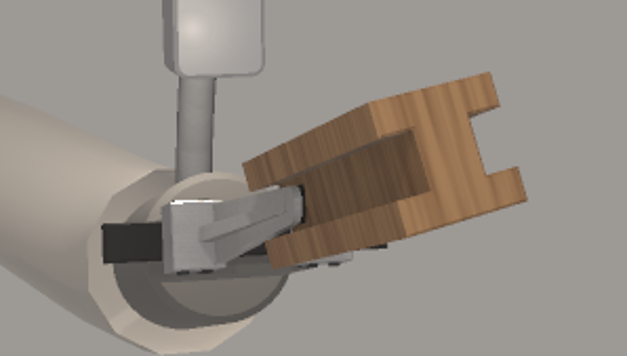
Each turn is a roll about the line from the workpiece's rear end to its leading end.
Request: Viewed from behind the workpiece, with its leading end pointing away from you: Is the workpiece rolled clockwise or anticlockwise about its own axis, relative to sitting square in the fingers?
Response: clockwise
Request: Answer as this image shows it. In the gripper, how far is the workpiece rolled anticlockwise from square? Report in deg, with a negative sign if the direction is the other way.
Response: 13.3
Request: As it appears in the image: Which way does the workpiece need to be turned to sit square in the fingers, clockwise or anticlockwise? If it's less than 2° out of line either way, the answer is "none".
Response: clockwise
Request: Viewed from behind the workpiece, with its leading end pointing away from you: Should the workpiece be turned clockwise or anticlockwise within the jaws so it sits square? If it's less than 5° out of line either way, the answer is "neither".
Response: anticlockwise
